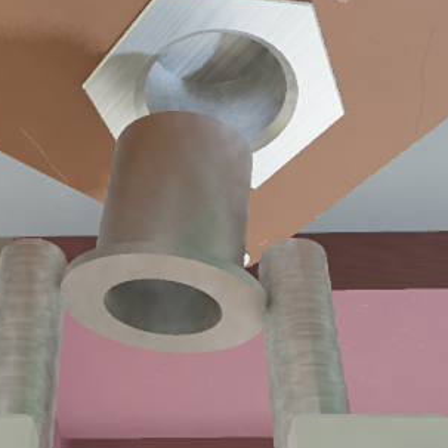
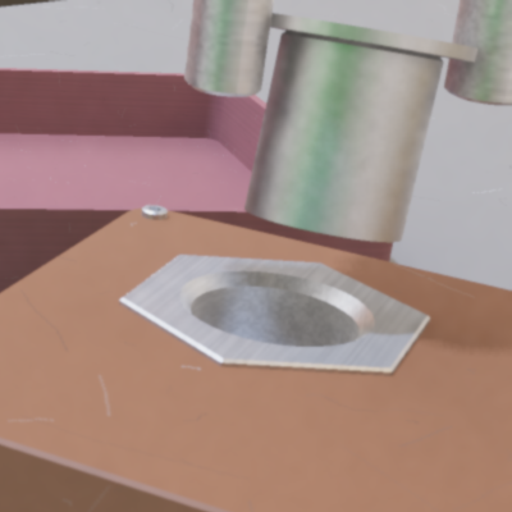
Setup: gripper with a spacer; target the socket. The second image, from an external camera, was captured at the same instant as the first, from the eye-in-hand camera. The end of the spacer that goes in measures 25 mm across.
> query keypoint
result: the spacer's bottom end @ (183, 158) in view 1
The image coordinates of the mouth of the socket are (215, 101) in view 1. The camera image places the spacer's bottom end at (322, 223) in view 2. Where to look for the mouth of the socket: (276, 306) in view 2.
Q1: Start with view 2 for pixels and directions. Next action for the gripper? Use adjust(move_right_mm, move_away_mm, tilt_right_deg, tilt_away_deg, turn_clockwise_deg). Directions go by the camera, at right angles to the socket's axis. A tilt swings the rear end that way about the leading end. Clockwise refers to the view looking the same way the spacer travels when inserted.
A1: adjust(-4.9, -4.3, -3, -11, 0)
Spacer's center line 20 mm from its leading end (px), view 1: (170, 252)
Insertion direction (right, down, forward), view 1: [0.00, -0.79, 0.61]
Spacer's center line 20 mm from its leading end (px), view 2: (349, 99)
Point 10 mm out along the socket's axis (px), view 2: (285, 248)
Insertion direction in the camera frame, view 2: [-0.07, 0.92, 0.38]
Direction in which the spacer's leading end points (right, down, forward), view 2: [-0.17, 0.96, 0.21]
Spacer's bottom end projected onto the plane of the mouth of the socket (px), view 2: (308, 302)
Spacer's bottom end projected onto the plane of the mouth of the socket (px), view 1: (182, 109)
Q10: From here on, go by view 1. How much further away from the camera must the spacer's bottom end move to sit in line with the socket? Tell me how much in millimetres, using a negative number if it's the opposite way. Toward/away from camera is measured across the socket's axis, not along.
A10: -1.6
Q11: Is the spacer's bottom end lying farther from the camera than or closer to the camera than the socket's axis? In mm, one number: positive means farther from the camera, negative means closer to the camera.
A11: +1.6
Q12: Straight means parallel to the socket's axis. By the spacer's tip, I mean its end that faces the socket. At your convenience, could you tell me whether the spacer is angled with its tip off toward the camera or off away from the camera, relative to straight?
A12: Toward
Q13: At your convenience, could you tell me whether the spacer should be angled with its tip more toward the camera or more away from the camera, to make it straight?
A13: Away
